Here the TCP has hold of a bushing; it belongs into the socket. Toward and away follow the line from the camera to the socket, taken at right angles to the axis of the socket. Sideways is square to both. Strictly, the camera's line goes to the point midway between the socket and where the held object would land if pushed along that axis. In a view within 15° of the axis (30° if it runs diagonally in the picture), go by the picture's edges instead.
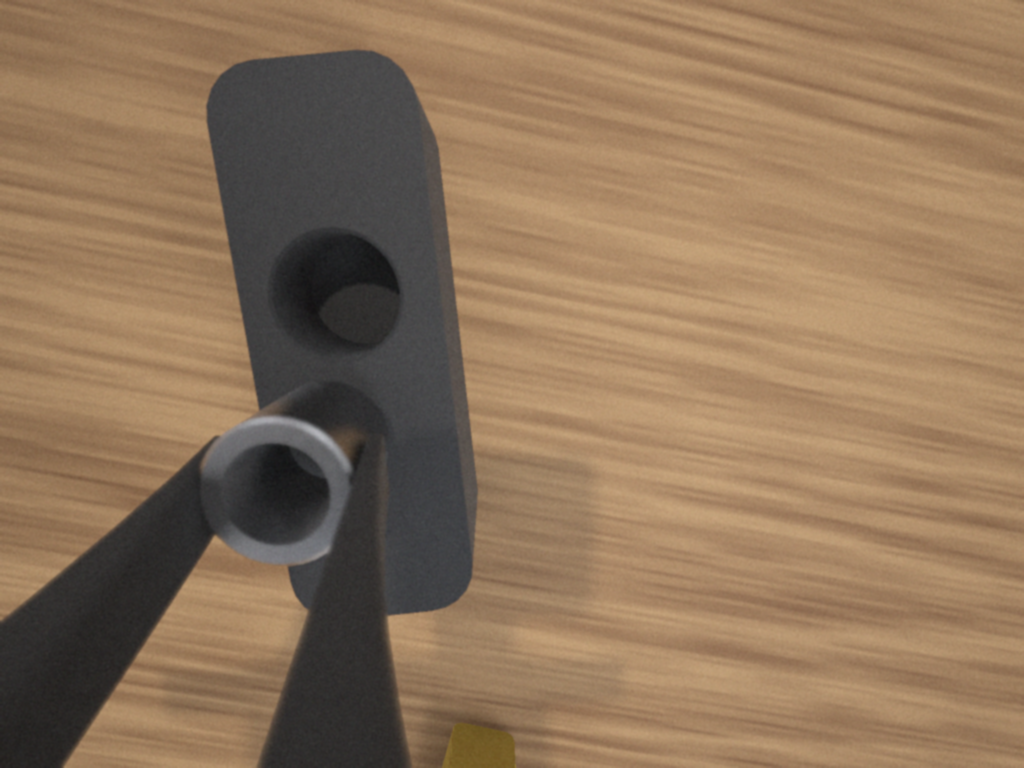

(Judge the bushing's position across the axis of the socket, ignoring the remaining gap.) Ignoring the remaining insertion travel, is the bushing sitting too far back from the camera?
Yes.

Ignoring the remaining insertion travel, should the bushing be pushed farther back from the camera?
No.

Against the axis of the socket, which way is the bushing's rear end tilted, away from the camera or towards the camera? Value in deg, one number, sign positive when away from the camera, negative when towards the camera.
0

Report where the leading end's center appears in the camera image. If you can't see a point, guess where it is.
[329, 439]

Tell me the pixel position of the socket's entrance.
[335, 296]

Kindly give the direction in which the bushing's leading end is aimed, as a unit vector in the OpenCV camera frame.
[-0.03, -0.19, 0.98]

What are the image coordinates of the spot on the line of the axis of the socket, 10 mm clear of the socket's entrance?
[321, 299]

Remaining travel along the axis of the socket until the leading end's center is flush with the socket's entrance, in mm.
Unclear from nearly end-on: roughly 2 to 15 mm. A look from the side would settle it.

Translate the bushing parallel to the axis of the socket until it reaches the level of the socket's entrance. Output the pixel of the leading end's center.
[338, 429]

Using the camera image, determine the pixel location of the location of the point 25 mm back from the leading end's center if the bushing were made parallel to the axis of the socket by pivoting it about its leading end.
[284, 486]
